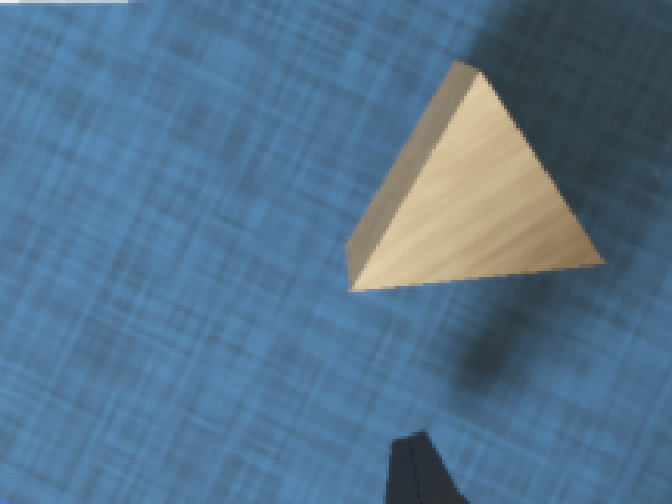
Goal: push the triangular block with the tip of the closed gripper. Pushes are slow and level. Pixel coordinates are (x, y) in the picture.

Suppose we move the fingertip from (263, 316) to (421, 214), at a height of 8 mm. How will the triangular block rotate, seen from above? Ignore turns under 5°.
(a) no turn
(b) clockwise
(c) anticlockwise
a
